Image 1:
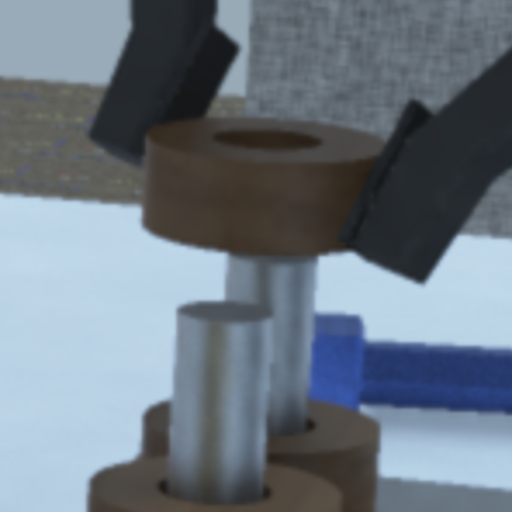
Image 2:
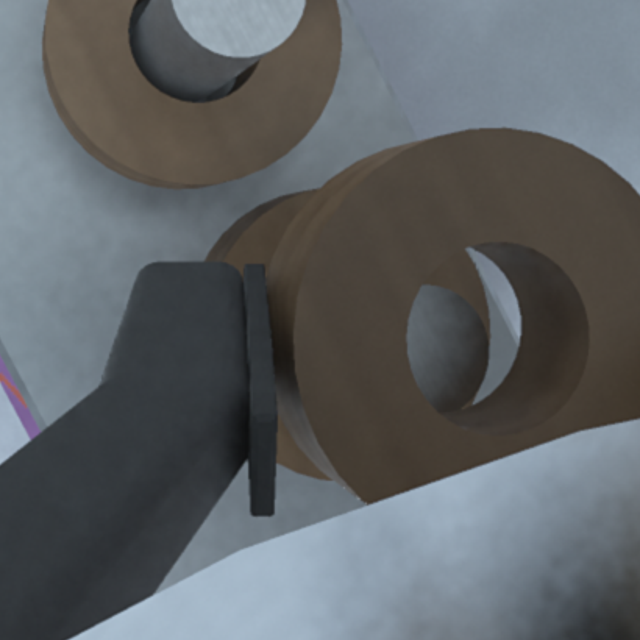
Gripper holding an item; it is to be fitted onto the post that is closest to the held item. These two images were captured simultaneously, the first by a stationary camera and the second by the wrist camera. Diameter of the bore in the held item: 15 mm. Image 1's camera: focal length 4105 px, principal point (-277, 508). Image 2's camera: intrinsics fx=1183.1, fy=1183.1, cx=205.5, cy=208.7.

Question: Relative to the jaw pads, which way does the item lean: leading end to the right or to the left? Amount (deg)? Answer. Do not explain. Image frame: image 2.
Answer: Left, 10°
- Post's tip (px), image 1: (272, 254)
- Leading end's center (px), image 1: (261, 230)
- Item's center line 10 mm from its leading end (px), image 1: (266, 158)
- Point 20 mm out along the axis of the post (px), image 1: (281, 109)
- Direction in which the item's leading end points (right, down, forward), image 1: [-0.03, 0.96, 0.28]
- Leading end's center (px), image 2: (440, 326)
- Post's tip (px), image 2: (425, 352)
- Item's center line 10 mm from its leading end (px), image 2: (486, 335)
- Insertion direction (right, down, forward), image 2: [-0.17, 0.03, 0.99]
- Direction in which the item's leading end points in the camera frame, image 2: [-0.17, 0.03, 0.99]
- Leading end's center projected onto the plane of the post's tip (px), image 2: (426, 324)
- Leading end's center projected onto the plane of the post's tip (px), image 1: (260, 256)
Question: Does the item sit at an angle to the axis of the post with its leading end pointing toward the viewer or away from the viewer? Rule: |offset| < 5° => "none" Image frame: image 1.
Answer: none
